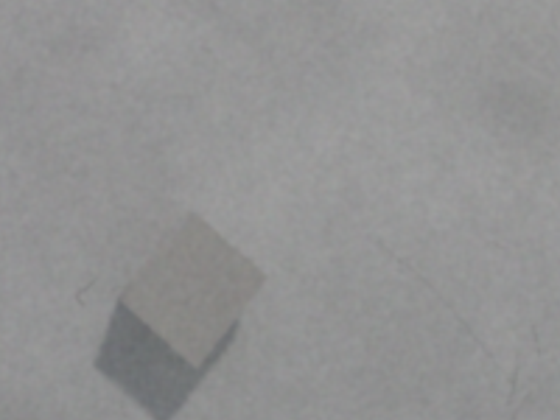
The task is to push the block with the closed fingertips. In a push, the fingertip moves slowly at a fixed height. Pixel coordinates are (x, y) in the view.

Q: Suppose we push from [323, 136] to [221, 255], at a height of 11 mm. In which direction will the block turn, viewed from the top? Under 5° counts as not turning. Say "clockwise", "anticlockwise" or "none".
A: none
